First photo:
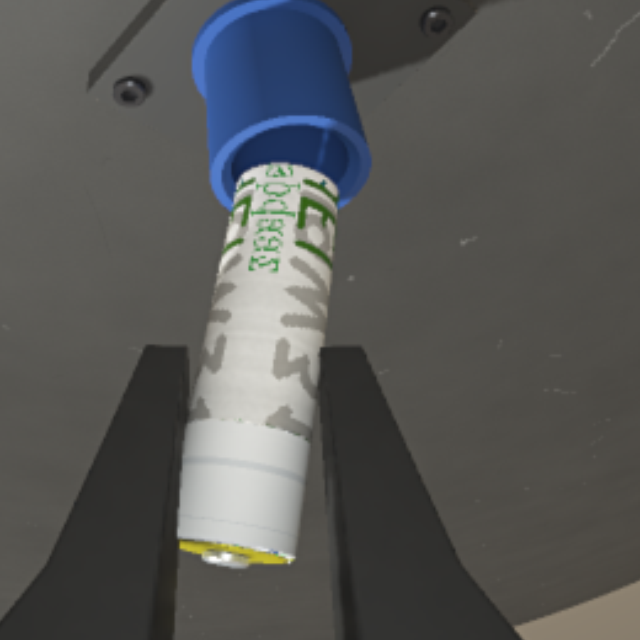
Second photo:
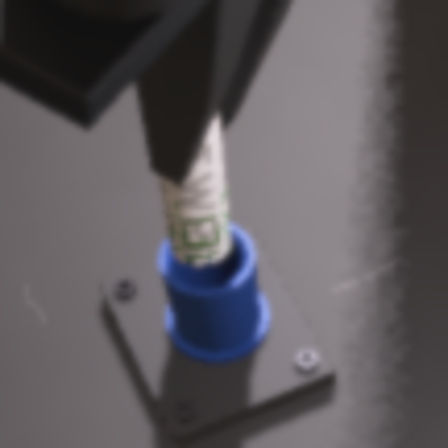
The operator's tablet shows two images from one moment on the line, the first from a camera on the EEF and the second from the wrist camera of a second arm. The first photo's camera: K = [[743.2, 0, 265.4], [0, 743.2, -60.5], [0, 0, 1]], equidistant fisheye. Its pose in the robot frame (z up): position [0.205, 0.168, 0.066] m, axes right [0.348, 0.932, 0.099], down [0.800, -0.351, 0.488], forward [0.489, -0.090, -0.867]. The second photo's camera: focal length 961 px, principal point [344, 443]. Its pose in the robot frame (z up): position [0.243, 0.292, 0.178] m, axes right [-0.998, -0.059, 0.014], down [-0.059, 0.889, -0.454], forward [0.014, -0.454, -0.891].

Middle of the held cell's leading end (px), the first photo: [288, 192]
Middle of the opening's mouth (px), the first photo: [291, 174]
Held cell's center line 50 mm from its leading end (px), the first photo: [227, 553]
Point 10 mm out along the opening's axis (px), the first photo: [301, 229]
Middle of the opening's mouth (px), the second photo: [206, 256]
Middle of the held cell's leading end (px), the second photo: [200, 247]
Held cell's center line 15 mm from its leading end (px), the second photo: [193, 192]
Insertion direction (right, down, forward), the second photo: [-0.01, 0.45, 0.89]
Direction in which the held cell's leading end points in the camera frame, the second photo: [-0.01, 0.67, 0.74]
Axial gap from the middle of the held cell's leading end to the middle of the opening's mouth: 1.9 mm
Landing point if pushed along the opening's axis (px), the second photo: [201, 252]
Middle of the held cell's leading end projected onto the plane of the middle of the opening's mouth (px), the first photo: [286, 182]
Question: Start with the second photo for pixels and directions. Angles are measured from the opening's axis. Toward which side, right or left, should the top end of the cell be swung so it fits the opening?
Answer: left
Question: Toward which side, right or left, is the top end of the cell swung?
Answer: right
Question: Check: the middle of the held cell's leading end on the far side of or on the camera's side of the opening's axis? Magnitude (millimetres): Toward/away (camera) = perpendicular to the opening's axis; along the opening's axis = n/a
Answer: Far side, 1.6 mm
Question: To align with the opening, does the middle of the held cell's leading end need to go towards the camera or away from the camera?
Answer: Towards
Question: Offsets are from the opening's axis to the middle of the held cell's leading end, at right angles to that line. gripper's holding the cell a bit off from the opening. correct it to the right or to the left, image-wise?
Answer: to the right
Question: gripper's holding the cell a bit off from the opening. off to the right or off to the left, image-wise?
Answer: to the left
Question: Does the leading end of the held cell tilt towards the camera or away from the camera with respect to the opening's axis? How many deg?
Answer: Towards, 15.1°
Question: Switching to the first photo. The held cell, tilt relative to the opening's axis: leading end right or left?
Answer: Right
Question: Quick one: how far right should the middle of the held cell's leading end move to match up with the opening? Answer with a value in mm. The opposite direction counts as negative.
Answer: 0.9
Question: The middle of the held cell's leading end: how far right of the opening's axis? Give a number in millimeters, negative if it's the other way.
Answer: -0.9
